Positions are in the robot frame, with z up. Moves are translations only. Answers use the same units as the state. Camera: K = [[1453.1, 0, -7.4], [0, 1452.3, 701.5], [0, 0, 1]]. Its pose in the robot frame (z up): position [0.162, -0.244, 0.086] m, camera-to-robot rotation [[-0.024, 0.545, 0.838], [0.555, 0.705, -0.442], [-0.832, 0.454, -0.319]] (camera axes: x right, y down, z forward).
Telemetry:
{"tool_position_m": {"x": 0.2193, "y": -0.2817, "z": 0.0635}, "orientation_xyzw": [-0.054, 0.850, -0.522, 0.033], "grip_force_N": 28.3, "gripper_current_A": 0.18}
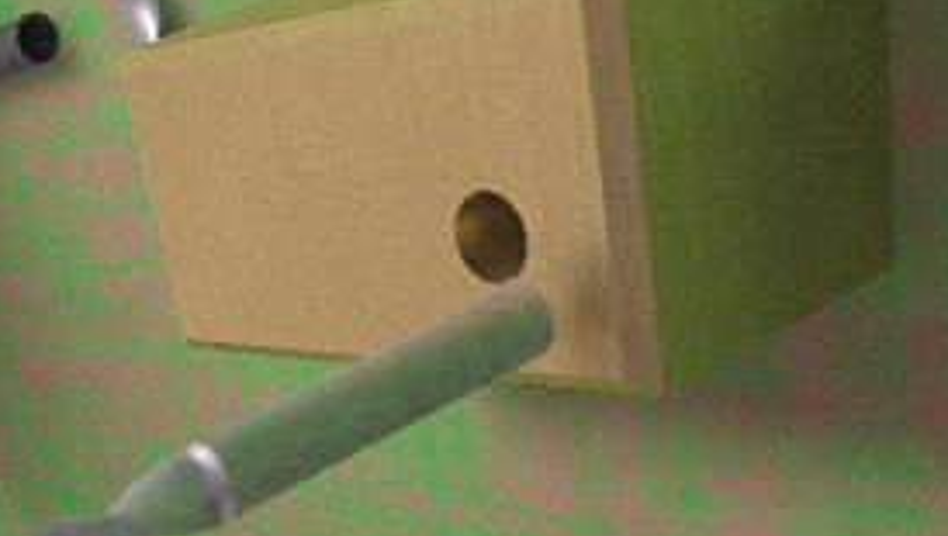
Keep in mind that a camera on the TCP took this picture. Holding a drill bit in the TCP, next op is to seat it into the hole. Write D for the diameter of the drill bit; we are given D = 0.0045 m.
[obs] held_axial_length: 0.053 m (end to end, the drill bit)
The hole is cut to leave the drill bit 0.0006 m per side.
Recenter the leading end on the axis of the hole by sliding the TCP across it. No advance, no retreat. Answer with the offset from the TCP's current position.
{"x": -0.0005, "y": -0.0059, "z": 0.0000}
